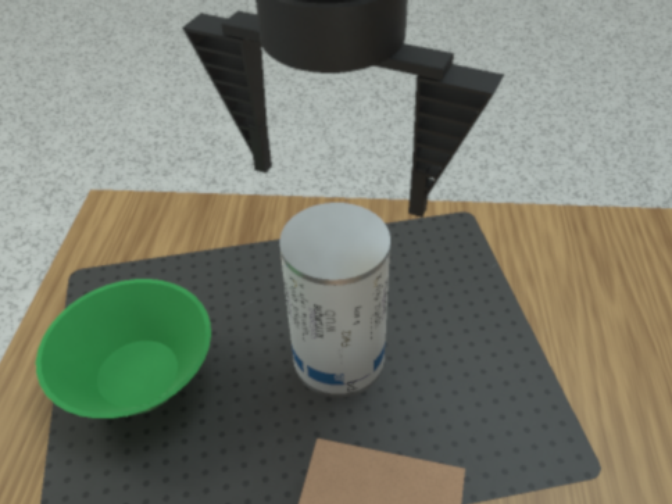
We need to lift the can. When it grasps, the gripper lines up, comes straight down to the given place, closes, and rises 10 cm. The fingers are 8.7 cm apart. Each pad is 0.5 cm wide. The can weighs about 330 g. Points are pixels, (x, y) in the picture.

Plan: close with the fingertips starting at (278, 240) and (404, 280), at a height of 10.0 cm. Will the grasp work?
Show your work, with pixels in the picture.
Way in: clear.
The fingers overlap it by 2.2 cm from their tips.
Width at the pads: 6.5 cm
Once gripped, the pads press on it head-on.
Weight: about 330 g
Center of mass: (337, 304), 0.5 cm horizontally from the middle of where it's gripped
The pads can hold that.
Answer: Yes.
